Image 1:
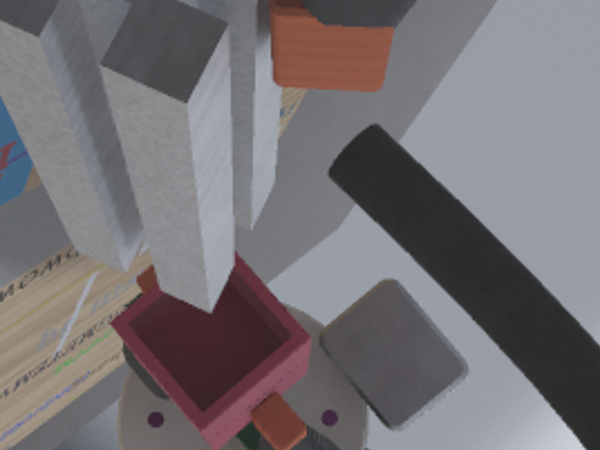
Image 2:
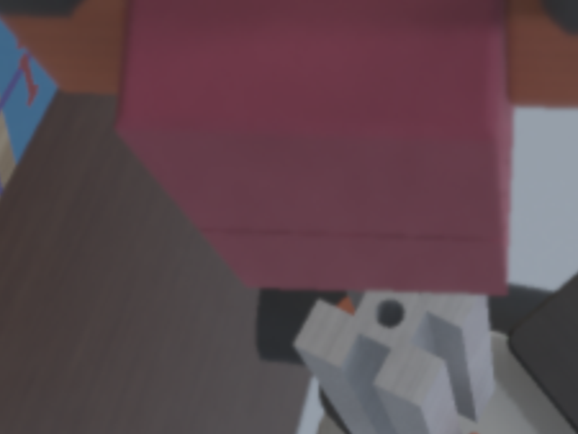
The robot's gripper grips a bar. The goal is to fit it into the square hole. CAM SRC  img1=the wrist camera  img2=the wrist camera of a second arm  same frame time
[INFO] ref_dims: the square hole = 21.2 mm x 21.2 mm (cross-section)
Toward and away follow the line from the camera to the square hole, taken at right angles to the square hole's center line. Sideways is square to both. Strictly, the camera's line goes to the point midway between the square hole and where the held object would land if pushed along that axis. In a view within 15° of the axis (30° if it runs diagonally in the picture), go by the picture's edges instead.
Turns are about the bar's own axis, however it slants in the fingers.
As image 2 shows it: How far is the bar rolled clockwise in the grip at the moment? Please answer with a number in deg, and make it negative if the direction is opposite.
-21.6
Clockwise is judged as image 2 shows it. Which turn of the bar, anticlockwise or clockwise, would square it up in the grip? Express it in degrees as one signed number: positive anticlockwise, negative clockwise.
-21.6
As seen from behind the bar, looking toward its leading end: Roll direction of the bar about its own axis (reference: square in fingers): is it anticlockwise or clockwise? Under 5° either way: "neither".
clockwise
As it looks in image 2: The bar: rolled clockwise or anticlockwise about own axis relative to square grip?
anticlockwise
